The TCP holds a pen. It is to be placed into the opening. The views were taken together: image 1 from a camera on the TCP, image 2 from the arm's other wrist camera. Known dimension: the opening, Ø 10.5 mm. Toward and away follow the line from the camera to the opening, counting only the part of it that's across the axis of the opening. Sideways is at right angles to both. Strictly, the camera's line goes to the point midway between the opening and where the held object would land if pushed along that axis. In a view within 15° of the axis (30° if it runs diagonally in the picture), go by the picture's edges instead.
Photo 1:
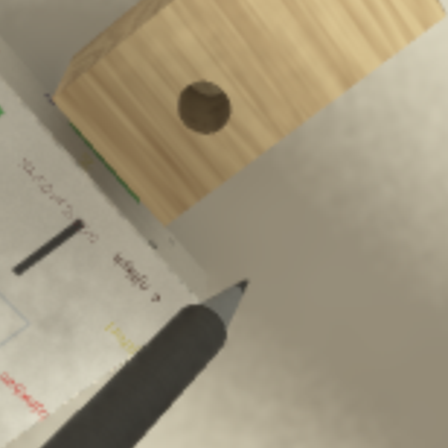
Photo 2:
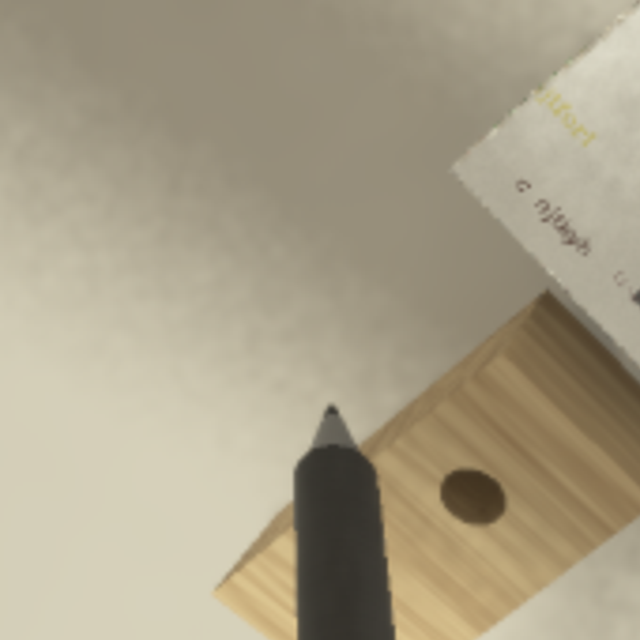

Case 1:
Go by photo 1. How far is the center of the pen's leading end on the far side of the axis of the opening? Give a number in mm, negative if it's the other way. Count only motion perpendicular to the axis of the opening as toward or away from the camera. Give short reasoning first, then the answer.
Photo 1: leading end at (246, 281), opening at (204, 108)
Photo 2: leading end at (331, 407), opening at (473, 497)
Let g be the gap along the axis, d the offset away from photo 1's camera, and s the offset to the right in photo 1
s ≈ 11.0 mm
In photo 1 it looks 30.1 mm out along the axis: 0.31 g + 0.95 d - 0.07 s = 30.1
In photo 2 it looks -1.3 mm out along the axis: 0.53 g - 0.74 d + 0.42 s = -1.3
Solving: g = 23.5 mm, d = 24.8 mm
Answer: 24.8
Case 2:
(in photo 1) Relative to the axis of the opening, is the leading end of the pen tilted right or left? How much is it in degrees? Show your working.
Leading end at (246, 281)
50 mm back along its center line: (133, 400)
If it were straight, that would be at (240, 419)
The difference has a component of 108.3 px left
At about 6.35 px/mm, that's 108.3 / 6.35 = 17.1 mm
Its tail end leans asin(17.1 / 50) = 20° that way, so its leading end points right
Answer: right, 20°
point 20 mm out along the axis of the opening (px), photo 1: (199, 143)
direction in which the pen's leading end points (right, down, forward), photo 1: [0.27, -0.51, 0.82]
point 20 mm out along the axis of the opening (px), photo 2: (437, 556)
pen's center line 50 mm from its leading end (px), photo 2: (343, 583)
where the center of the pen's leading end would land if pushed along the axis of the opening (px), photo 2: (385, 345)
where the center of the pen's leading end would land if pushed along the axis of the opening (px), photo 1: (248, 232)
